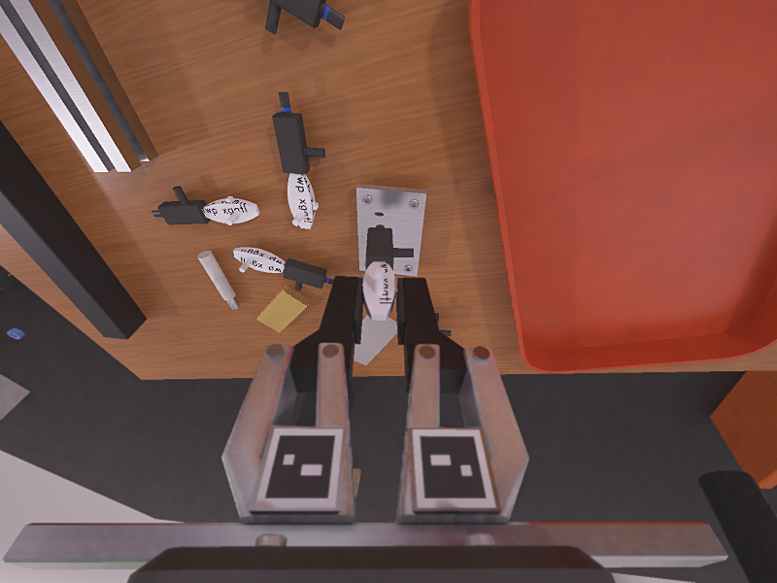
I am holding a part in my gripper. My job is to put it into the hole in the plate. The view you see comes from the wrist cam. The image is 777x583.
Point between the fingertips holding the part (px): [380, 289]
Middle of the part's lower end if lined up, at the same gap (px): [376, 224]
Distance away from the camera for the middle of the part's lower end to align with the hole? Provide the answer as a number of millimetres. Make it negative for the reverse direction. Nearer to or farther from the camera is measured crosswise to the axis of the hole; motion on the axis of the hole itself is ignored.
-0.4
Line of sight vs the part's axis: 28°
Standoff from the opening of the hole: 9.5 mm
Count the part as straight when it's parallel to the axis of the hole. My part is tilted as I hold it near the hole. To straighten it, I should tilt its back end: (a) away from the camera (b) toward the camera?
a
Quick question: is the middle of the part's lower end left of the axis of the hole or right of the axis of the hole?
Right
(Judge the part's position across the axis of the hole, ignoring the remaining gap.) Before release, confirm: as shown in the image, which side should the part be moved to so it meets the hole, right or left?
Left
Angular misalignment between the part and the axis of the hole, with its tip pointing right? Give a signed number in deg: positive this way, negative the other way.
-7
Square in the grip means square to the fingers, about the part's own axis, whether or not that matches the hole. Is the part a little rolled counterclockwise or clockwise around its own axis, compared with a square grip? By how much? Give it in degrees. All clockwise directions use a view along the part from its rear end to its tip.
Hard to tell from this view: probably between 6° clockwise and 26° counterclockwise. I'd look again from closer, or from another side.
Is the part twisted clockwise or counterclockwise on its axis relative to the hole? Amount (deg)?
Hard to tell from this view: probably between 21° clockwise and 11° counterclockwise. A closer look or another angle would help.
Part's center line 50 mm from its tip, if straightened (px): [359, 296]
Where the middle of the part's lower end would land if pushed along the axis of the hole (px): [382, 216]
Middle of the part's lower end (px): [380, 226]
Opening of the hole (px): [379, 214]
